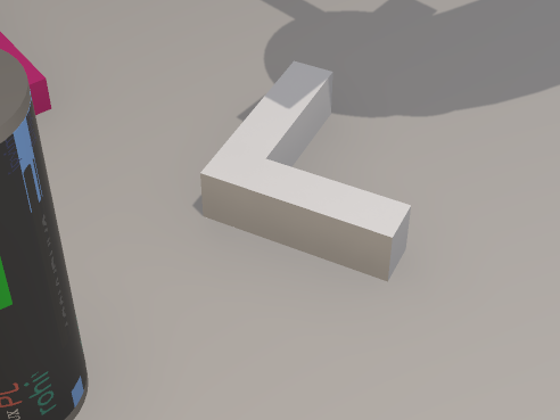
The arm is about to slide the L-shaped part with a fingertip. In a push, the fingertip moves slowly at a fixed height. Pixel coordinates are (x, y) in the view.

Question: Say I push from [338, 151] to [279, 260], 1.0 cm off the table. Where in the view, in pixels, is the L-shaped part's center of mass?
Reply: [292, 171]

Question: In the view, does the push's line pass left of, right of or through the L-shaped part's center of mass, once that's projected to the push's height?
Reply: Right of it

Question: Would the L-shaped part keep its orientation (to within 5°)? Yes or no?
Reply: No
